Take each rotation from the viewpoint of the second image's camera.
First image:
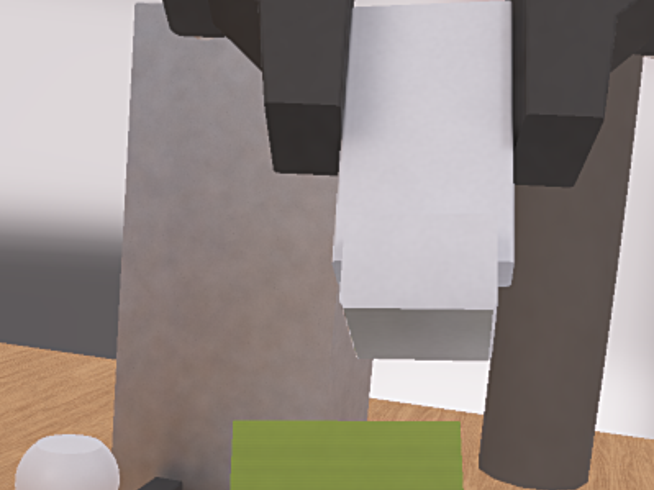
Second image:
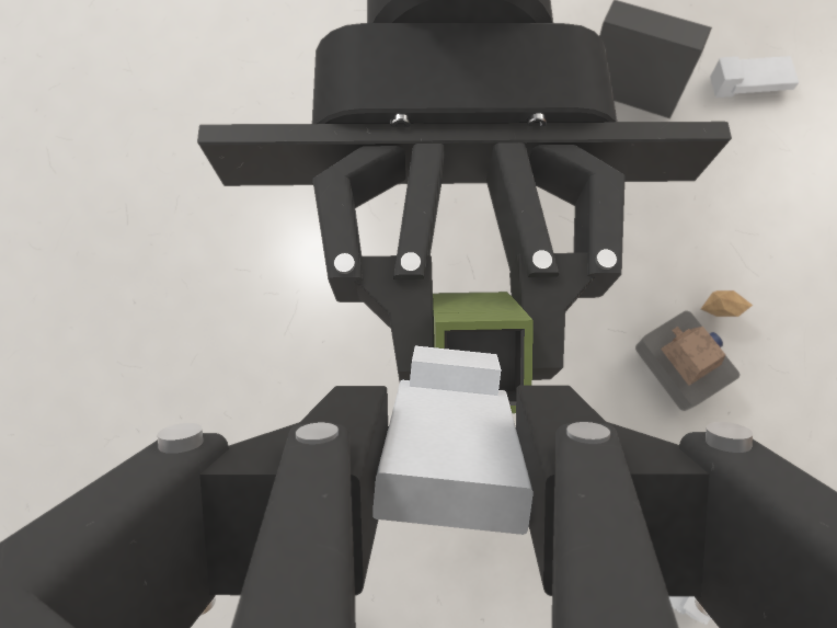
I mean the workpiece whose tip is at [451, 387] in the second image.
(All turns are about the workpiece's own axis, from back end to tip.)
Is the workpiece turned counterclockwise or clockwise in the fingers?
Clockwise
